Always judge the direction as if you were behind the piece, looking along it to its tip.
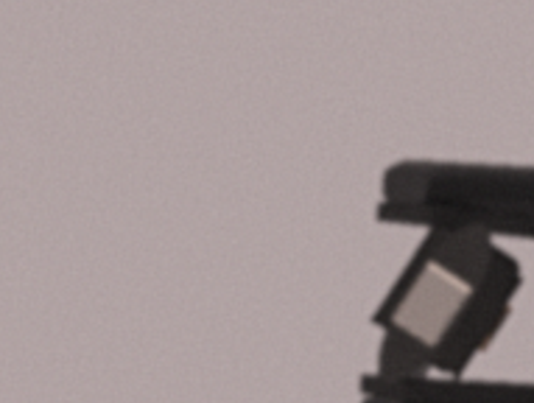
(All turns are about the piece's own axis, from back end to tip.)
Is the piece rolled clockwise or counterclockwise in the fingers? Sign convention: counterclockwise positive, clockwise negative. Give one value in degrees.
28
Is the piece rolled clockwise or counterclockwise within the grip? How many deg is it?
28° counterclockwise
